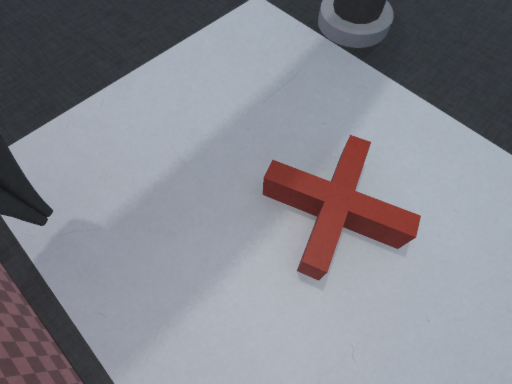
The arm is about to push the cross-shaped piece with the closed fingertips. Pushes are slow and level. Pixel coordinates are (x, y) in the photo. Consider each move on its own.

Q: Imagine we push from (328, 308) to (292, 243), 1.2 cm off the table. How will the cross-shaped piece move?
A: It slides, and turns clockwise by about 25° (seen from above).

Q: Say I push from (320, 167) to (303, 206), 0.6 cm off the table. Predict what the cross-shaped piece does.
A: It slides, and turns counterclockwise by about 20° (seen from above).

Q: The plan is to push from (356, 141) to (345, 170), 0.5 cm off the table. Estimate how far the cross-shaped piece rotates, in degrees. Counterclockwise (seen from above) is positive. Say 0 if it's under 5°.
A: 0

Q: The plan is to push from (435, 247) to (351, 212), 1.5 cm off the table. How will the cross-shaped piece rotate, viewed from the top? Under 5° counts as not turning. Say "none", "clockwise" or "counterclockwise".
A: none

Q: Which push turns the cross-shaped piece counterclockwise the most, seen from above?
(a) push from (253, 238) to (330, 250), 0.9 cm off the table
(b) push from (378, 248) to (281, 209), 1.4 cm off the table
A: (a)

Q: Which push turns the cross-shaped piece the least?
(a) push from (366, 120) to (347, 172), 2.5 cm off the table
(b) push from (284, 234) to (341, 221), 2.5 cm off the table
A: (a)
